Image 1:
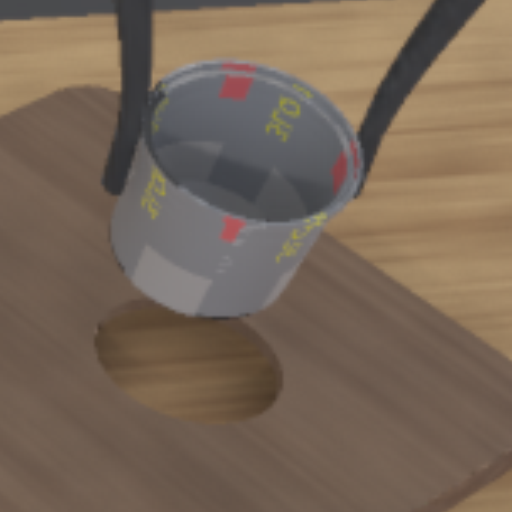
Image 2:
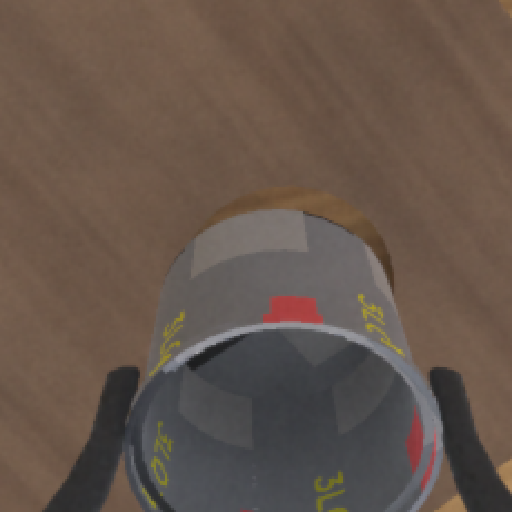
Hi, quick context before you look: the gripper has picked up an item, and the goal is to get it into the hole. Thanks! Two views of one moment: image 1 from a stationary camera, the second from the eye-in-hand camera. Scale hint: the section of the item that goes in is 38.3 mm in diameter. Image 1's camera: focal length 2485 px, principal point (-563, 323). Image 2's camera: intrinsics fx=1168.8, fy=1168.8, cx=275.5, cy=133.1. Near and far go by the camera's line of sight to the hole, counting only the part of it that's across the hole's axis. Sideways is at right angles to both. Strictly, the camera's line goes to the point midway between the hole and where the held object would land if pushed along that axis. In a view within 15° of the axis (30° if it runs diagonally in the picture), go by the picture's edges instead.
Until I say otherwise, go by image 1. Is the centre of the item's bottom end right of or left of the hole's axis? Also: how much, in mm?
5.8 mm left

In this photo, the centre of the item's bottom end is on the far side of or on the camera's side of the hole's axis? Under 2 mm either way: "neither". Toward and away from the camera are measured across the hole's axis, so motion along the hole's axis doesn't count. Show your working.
Image 1: leading end at (199, 247), hole at (188, 358)
Image 2: leading end at (275, 309), hole at (287, 288)
Let g be the gap along the axis, d the offset away from image 1's camera, and s the offset to the right in image 1
s ≈ -5.8 mm
In image 1 it looks 22.9 mm out along the axis: 0.78 g + 0.63 d = 22.9
In image 2 it looks 3.2 mm out along the axis: 0.4 g - 0.79 d + 0.46 s = 3.2
Solving: g = 25.1 mm, d = 5.3 mm
So: Far side

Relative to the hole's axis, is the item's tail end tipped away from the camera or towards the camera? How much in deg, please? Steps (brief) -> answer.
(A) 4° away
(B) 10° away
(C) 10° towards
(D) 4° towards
Leading end at (199, 247)
30 mm back along its center line: (245, 154)
If it were straight, that would be at (239, 135)
The difference has a component of 14.2 px towards the camera
At about 2.8 px/mm, that's 14.2 / 2.8 = 5.1 mm
Its tail end leans asin(5.1 / 30) = 10° that way, so its leading end points away from the camera
So: C

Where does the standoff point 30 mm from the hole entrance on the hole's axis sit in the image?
(227, 253)

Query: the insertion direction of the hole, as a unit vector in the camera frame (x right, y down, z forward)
[-0.07, 0.74, 0.67]

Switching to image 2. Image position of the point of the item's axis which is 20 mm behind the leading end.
(280, 386)

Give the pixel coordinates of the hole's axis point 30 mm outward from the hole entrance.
(295, 362)

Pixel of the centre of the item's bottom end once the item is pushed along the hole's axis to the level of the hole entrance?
(270, 252)

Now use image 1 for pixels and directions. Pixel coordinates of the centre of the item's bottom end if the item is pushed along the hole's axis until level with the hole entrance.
(167, 335)

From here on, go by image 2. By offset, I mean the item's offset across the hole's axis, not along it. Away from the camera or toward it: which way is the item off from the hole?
toward
